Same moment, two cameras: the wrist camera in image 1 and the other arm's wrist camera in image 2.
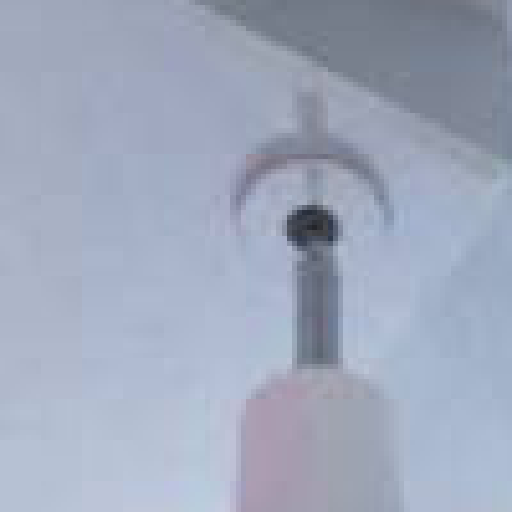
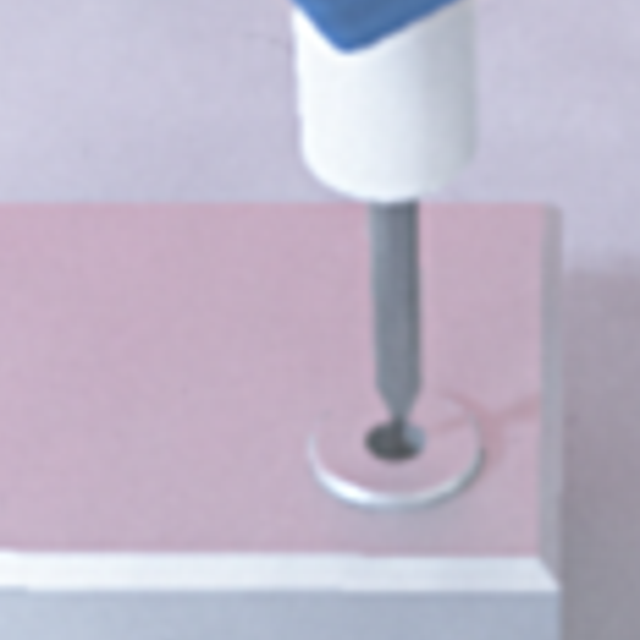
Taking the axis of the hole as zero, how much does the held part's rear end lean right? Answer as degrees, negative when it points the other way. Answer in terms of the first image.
4.2
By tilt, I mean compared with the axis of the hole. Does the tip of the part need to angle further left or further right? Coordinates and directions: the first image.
Further right
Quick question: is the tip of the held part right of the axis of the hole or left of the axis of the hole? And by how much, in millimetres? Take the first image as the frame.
0 mm
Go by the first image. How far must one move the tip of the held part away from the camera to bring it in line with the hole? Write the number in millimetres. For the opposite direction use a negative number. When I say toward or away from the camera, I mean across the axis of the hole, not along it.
0
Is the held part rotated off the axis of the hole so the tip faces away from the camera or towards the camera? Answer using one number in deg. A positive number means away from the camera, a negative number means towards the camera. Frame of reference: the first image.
-0.7
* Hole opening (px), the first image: (312, 229)
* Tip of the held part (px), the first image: (316, 233)
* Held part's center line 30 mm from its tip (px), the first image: (318, 461)
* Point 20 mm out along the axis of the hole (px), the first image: (293, 365)
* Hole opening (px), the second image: (395, 440)
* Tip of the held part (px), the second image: (400, 432)
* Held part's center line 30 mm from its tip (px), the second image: (389, 101)
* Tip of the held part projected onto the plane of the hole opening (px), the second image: (401, 443)
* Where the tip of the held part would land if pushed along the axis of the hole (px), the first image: (317, 227)
